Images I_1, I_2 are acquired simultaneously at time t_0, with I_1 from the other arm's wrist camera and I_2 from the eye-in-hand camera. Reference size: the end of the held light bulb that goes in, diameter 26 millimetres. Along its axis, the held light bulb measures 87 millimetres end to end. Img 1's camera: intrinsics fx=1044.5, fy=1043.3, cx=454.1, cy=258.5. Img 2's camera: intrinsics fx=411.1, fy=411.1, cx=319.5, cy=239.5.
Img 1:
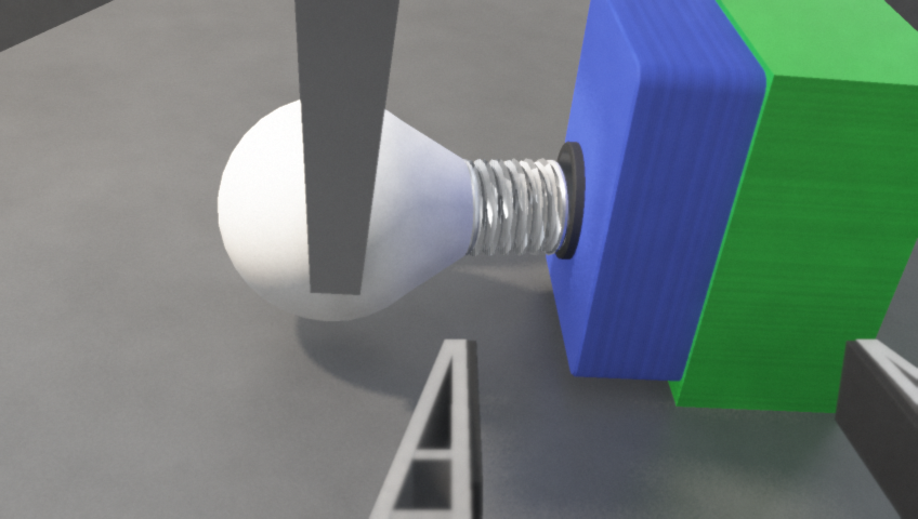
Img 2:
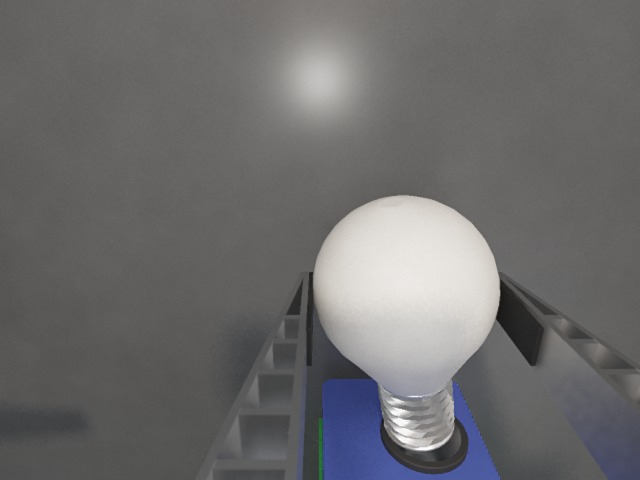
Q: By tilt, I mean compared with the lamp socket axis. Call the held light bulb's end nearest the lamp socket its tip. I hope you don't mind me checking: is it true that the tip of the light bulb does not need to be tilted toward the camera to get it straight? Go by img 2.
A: No
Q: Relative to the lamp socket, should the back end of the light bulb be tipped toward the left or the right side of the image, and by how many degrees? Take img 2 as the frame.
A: Toward the right side, 9 degrees
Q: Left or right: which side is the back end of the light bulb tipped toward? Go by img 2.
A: Left
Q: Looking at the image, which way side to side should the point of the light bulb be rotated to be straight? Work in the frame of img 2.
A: Left
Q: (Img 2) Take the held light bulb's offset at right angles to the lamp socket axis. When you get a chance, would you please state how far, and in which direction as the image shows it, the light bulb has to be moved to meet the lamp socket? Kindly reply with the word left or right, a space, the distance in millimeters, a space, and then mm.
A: right 2.0 mm
